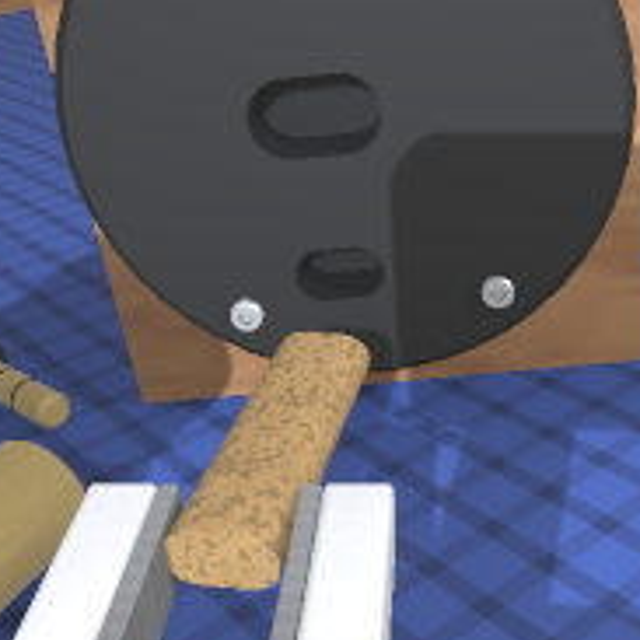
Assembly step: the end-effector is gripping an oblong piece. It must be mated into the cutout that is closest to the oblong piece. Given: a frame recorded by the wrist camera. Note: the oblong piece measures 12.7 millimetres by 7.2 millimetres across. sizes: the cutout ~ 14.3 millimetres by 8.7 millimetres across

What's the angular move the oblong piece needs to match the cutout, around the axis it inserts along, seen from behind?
6 degrees counterclockwise
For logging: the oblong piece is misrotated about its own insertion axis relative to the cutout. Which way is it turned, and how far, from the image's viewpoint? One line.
clockwise 6 degrees
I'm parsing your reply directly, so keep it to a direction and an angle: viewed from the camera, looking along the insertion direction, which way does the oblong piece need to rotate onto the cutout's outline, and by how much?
counterclockwise 6°
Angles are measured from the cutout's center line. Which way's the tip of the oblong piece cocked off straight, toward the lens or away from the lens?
Toward
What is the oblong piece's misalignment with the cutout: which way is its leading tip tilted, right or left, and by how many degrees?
Right, 8 degrees
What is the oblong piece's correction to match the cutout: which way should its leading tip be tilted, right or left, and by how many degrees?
Left, 8 degrees
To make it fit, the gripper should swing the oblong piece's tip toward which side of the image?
Left
